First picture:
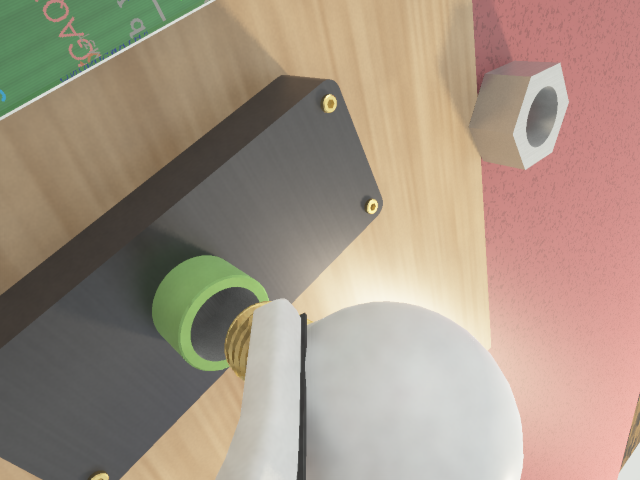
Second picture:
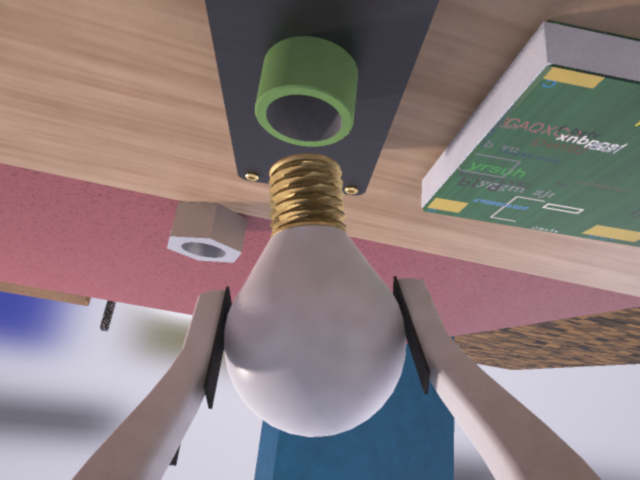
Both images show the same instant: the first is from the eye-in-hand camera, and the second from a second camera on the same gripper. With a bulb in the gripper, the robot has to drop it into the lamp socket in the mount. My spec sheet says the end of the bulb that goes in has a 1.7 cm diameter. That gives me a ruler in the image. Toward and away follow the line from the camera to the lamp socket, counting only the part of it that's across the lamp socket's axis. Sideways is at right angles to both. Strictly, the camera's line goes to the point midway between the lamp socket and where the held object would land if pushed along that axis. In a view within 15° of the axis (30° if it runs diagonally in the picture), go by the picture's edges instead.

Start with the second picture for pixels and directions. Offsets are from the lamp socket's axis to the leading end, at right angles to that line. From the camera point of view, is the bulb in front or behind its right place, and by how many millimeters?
Behind, 1.5 mm

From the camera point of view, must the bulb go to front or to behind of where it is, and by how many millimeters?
To front, 1.5 mm

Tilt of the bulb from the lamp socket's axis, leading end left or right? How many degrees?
left, 10°

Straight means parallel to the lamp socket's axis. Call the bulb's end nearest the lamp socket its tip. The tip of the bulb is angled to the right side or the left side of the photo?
It is angled to the left side.
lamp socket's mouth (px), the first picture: (227, 324)
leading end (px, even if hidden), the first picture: (260, 339)
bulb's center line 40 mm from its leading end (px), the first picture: (395, 433)
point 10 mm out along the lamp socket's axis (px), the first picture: (251, 344)
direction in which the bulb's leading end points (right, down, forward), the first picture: [-0.57, -0.17, 0.80]
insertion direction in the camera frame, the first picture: [-0.64, -0.30, 0.70]
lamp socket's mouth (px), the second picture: (303, 119)
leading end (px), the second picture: (305, 170)
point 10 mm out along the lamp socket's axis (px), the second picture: (298, 156)
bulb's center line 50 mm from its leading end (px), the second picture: (318, 400)
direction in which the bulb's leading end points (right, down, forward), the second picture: [-0.06, -0.94, 0.34]
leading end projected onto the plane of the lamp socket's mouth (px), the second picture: (311, 124)
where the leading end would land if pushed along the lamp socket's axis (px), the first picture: (228, 314)

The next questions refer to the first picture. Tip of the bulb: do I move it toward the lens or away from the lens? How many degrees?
Toward the lens, 10°

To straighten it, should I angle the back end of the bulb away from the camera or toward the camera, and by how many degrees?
Away from the camera, 10 degrees
